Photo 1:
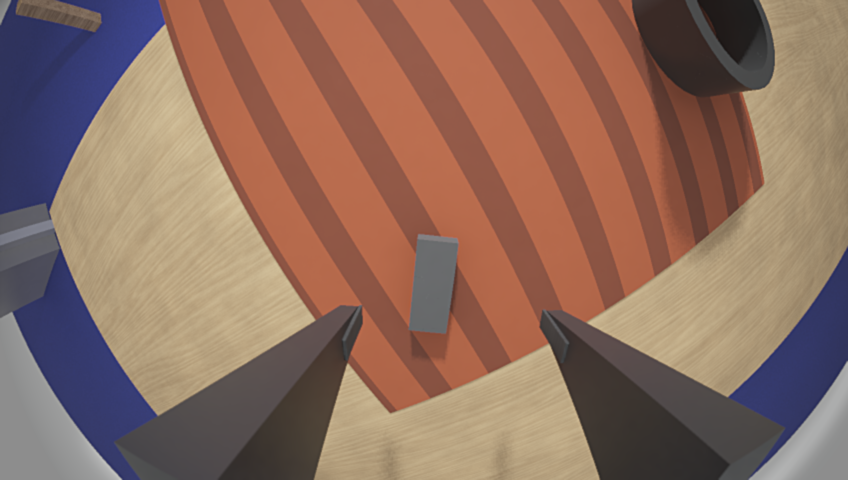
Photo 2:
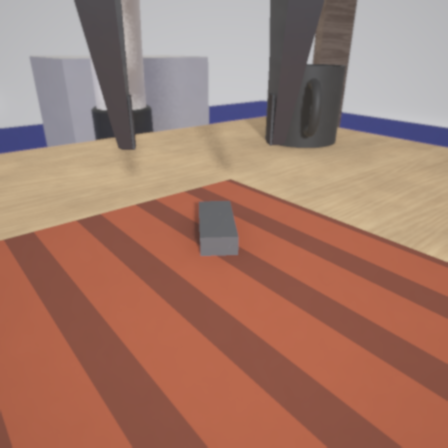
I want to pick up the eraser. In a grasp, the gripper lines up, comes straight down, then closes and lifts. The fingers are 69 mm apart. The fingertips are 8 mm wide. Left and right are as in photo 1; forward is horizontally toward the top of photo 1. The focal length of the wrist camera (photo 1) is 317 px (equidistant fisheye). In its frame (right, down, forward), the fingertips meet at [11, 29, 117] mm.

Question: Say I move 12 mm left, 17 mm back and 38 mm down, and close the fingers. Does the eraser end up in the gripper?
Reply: No.

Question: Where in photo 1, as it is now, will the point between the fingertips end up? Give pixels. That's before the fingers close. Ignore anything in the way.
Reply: [424, 313]

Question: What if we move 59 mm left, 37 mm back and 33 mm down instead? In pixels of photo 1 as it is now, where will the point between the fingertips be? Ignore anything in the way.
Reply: [335, 346]

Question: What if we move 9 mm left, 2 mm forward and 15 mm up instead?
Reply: [429, 333]

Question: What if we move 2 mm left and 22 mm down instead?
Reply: [446, 294]

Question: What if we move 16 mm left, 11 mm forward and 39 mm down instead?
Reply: [415, 260]

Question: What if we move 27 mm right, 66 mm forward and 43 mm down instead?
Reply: [505, 145]

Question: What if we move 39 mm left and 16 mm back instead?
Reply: [355, 351]
